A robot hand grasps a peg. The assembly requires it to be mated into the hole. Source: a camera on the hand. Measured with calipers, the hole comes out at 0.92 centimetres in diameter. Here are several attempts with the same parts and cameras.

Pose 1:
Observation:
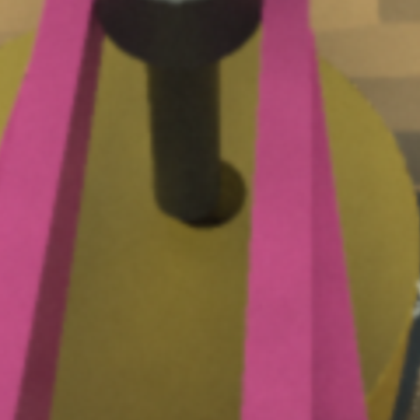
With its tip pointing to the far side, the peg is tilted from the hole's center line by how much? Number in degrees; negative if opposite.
0
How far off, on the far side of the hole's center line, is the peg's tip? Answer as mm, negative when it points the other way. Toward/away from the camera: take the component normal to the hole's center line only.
-1
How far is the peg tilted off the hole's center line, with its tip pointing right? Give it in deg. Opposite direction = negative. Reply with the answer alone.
0
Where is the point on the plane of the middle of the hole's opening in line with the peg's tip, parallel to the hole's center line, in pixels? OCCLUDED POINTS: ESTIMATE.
[186, 197]
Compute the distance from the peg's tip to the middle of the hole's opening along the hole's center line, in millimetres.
1

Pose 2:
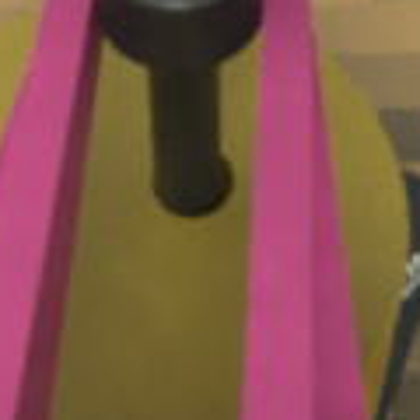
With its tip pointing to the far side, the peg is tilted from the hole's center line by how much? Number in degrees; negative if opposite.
0
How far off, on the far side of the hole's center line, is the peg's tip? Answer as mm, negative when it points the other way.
0
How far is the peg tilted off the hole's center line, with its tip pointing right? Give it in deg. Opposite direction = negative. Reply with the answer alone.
0
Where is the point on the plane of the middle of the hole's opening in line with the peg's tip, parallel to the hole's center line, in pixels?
[187, 183]
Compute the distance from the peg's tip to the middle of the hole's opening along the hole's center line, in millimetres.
0

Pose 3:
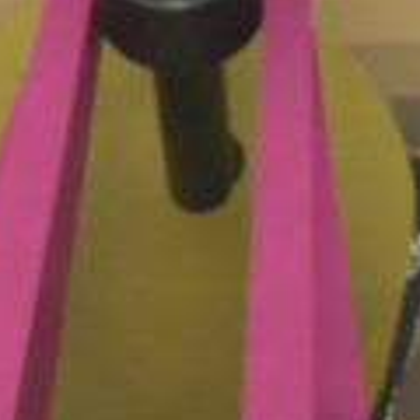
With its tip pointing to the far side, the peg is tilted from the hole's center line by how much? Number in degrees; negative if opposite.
0
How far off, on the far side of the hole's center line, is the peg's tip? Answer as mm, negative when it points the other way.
-5
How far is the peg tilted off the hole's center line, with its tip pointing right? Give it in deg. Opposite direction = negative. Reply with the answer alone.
2
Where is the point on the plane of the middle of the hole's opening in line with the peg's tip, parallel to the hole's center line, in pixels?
[200, 196]
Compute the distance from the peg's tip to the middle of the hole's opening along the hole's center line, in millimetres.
3

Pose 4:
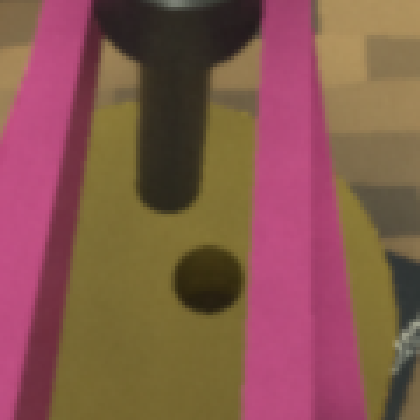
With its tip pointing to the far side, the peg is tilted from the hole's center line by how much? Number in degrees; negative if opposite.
-1
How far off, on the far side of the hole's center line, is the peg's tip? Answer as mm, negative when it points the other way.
-2
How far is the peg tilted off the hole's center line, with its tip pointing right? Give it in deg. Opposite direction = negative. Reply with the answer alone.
-3
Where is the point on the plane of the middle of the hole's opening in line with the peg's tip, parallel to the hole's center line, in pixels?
[175, 298]
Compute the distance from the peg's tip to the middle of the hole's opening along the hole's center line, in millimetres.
28

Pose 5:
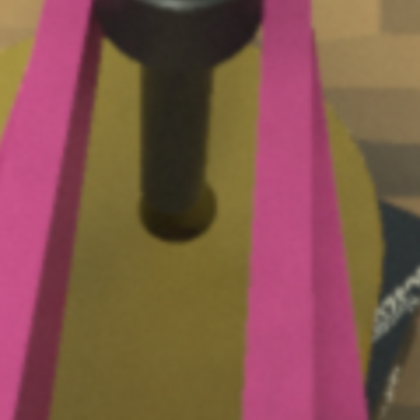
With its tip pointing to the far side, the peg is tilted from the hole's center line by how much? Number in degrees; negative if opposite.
1
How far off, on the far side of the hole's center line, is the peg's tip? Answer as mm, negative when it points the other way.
-2
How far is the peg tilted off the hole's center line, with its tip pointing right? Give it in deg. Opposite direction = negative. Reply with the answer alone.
-3
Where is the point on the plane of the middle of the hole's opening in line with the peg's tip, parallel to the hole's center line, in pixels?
[174, 219]
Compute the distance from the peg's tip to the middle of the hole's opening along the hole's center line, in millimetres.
8

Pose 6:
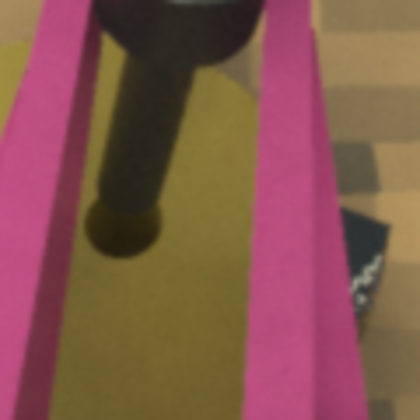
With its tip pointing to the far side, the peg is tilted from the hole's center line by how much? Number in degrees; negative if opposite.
0
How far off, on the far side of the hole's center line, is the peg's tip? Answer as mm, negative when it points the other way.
-2
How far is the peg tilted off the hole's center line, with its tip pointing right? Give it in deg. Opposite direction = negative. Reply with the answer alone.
-11
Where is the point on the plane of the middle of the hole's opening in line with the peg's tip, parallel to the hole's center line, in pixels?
[134, 235]
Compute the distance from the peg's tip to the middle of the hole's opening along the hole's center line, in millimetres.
11
